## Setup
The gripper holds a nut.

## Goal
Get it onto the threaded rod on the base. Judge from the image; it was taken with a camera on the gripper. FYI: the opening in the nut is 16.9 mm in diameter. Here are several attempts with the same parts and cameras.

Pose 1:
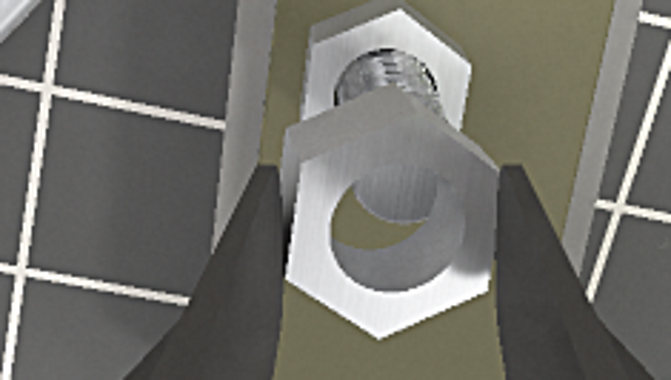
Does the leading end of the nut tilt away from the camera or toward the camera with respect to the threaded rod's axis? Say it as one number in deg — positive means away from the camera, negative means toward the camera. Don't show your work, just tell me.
-2
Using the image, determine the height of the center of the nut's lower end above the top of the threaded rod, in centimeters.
0.57

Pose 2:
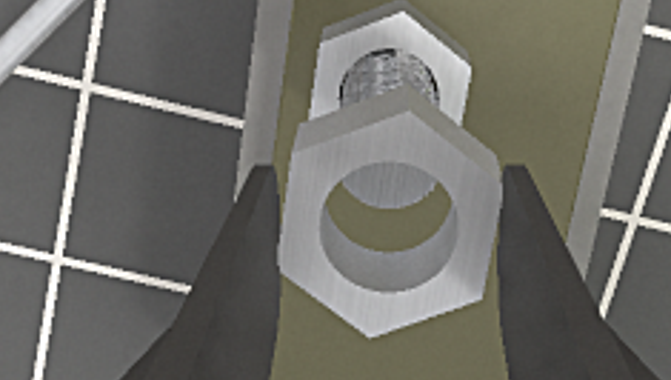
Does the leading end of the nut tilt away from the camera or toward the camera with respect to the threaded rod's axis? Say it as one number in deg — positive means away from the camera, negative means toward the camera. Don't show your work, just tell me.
0
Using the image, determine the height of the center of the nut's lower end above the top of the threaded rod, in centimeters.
1.50

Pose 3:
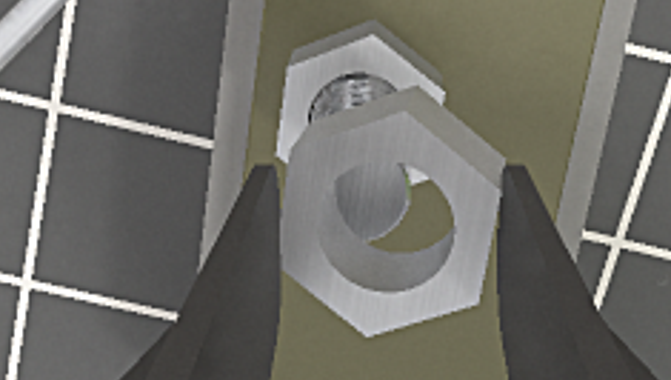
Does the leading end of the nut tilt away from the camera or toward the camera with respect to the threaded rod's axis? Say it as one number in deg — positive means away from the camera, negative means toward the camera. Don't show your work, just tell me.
0
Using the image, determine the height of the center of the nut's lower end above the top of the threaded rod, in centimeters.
0.69

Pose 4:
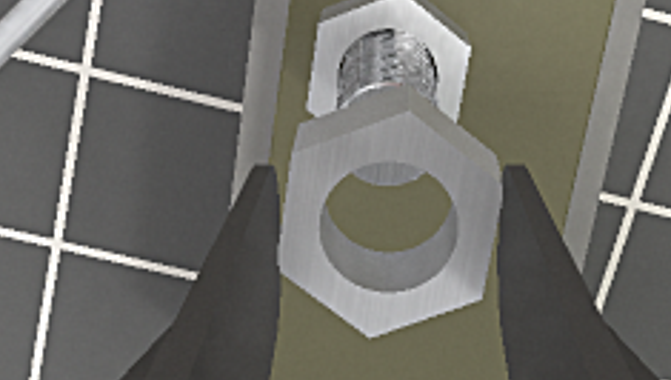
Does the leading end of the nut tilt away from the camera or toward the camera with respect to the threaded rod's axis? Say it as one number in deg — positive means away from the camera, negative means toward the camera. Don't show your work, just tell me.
0
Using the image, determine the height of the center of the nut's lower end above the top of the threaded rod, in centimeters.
1.61
